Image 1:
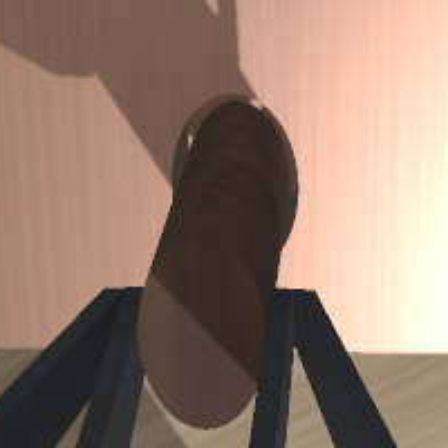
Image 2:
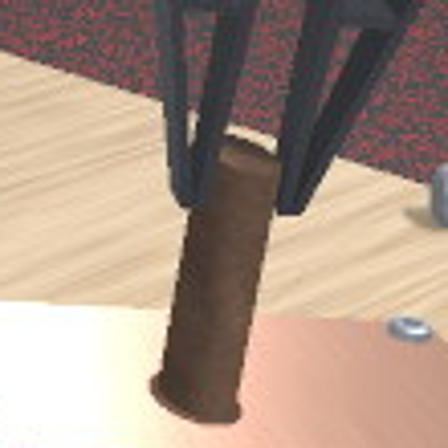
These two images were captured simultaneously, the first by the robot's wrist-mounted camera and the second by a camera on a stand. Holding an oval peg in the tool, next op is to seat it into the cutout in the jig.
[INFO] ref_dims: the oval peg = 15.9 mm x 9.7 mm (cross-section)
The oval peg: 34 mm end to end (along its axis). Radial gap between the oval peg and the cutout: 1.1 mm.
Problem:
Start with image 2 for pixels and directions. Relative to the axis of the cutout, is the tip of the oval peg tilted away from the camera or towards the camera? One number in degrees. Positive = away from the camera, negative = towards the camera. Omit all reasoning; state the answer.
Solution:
0

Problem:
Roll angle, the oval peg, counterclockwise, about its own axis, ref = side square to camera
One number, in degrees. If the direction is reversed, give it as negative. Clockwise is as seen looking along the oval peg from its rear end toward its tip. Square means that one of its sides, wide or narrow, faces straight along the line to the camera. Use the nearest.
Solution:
+22
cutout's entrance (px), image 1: [235, 186]
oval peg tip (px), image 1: [238, 182]
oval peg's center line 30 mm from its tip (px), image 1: [207, 313]
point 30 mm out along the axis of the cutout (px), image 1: [203, 318]
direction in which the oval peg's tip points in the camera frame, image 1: [0.01, -0.41, 0.91]
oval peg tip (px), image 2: [196, 395]
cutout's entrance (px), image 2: [194, 397]
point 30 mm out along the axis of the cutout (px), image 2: [234, 186]
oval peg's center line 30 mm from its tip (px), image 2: [236, 184]
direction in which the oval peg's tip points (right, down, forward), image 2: [-0.21, 0.92, 0.33]
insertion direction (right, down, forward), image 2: [-0.21, 0.92, 0.33]
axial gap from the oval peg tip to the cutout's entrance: 0 mm
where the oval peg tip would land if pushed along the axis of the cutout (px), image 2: [196, 396]
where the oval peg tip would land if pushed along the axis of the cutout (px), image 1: [238, 182]
